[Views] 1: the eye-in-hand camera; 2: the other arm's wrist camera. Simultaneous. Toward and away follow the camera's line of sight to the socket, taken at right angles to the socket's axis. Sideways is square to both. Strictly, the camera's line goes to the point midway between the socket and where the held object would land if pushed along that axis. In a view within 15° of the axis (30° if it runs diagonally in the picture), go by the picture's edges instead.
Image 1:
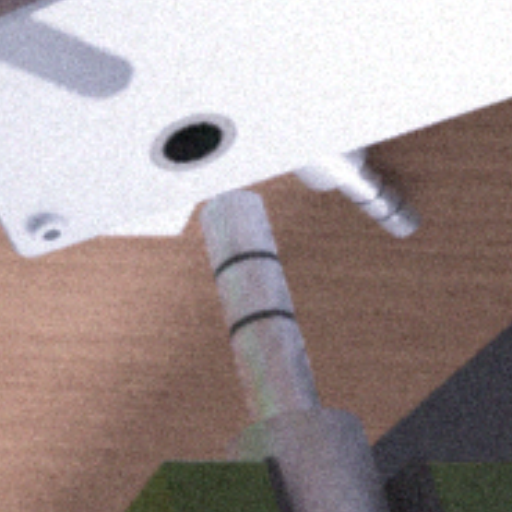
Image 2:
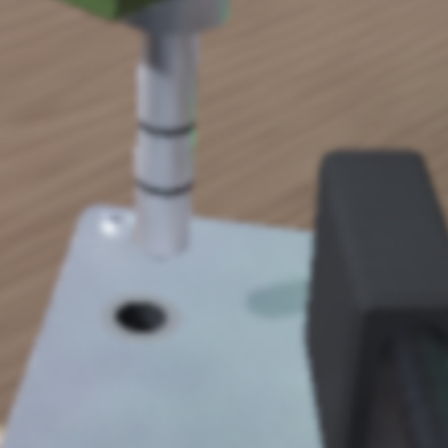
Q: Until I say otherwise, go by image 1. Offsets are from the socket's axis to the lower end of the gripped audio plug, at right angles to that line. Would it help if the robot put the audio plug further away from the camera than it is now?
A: Yes
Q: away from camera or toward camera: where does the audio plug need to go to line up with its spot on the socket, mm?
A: away from camera, 2 mm
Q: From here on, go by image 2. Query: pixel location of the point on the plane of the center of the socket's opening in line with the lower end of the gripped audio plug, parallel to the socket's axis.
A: [156, 328]
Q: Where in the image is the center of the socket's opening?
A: [140, 317]
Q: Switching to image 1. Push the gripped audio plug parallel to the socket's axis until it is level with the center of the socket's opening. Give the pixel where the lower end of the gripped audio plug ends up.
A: [204, 125]
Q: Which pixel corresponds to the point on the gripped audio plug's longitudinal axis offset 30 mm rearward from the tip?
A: [292, 439]
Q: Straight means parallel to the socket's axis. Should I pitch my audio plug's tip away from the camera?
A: Yes.
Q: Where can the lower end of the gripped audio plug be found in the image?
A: [228, 203]
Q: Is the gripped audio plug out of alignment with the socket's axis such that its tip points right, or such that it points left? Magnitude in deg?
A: right, 1 degree
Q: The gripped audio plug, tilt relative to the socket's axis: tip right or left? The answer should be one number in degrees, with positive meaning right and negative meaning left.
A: 1
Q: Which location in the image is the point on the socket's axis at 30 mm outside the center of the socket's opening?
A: [255, 351]
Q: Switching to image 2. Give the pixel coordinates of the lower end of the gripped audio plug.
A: [162, 248]
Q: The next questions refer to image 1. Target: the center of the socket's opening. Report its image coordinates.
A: [192, 142]
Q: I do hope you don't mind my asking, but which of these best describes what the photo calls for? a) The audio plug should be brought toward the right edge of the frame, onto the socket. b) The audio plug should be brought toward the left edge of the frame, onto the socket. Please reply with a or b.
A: b
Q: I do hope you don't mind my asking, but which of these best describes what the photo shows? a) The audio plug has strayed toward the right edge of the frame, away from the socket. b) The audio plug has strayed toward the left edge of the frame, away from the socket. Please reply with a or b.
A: a
